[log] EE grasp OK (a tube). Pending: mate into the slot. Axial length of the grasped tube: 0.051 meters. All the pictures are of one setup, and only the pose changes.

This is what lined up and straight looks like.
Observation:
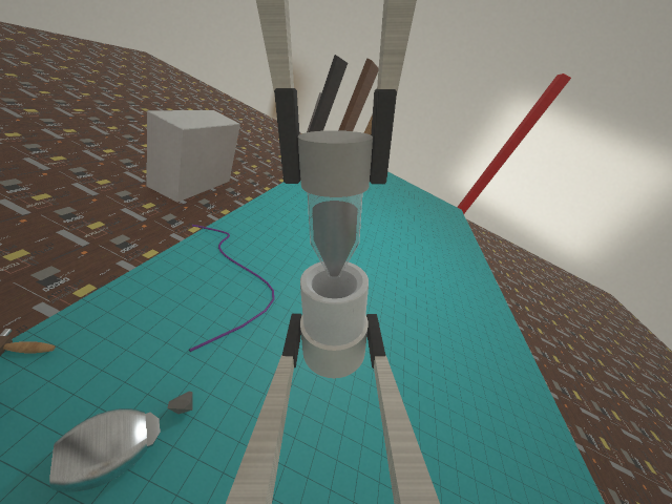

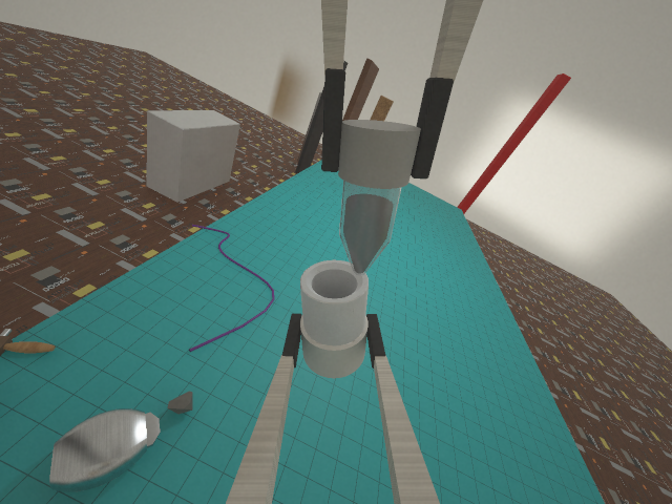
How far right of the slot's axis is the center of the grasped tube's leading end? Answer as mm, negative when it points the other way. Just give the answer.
+9.5

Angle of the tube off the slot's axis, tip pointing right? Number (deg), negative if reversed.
-3

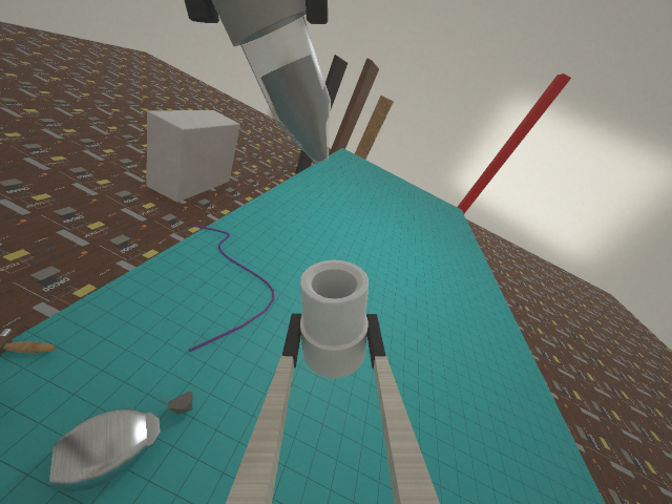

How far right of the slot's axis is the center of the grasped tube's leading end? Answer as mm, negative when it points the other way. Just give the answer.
-4.1

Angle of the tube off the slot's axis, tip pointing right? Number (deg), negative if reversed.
+20

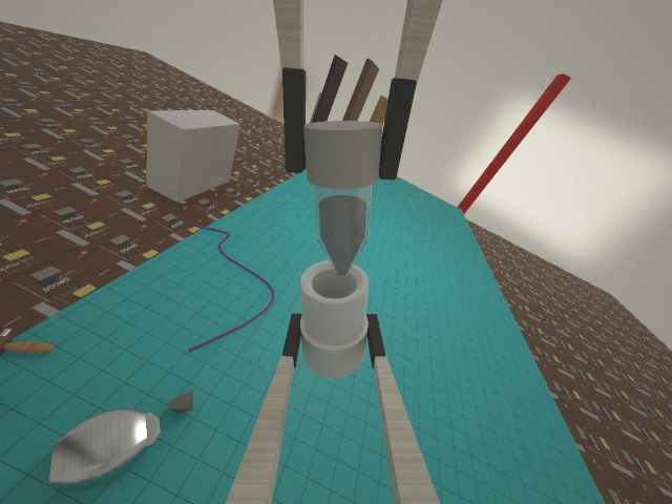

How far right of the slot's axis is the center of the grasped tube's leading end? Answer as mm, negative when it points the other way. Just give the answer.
+3.0

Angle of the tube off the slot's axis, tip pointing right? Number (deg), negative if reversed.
+1

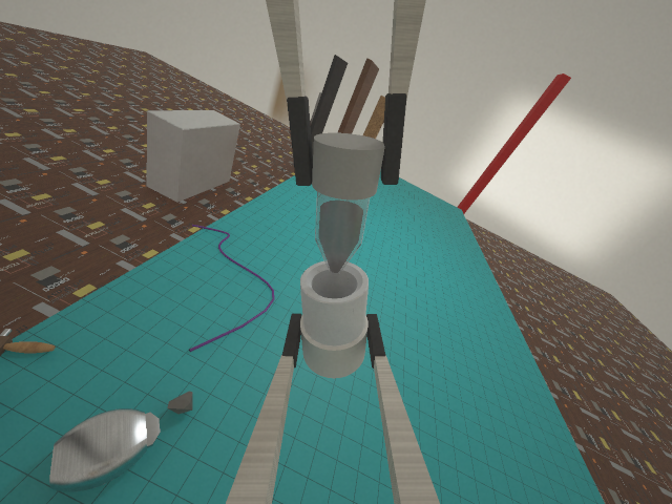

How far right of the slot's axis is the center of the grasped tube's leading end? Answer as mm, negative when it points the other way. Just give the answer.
+0.1

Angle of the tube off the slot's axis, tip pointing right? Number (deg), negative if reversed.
-5

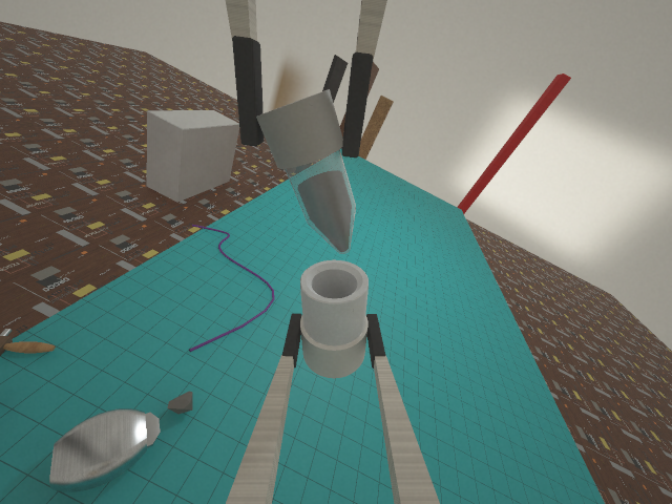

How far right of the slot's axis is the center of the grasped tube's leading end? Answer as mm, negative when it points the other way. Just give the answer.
+3.6

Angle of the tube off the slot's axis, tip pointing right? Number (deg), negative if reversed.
+18

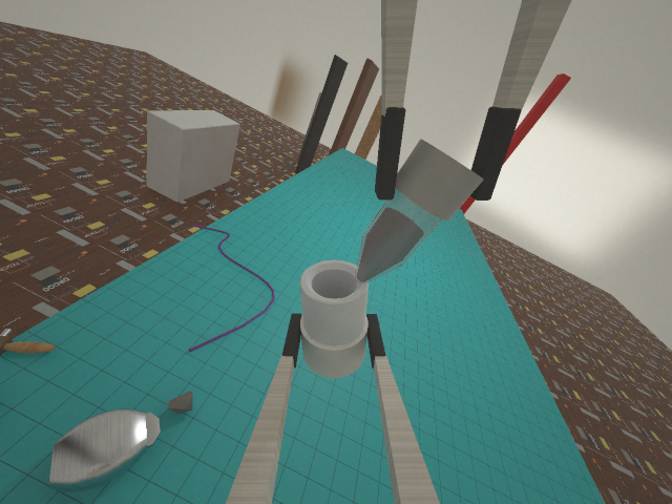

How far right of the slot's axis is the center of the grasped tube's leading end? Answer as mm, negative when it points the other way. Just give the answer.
+9.8

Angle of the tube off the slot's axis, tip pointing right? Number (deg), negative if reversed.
-28

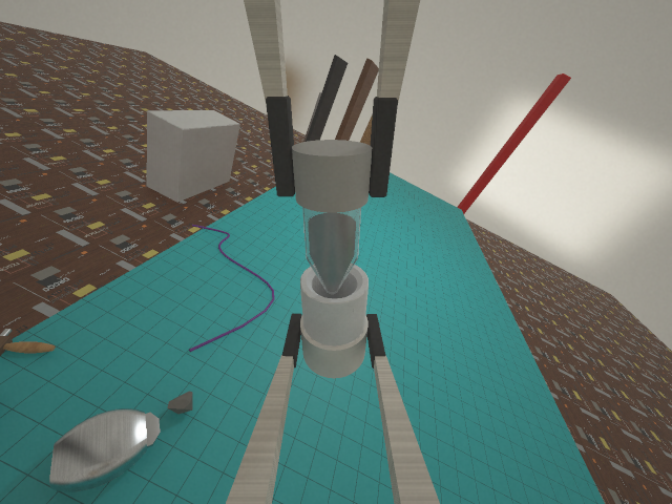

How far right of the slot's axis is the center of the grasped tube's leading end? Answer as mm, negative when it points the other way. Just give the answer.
-0.9

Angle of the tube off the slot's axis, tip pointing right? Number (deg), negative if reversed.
0
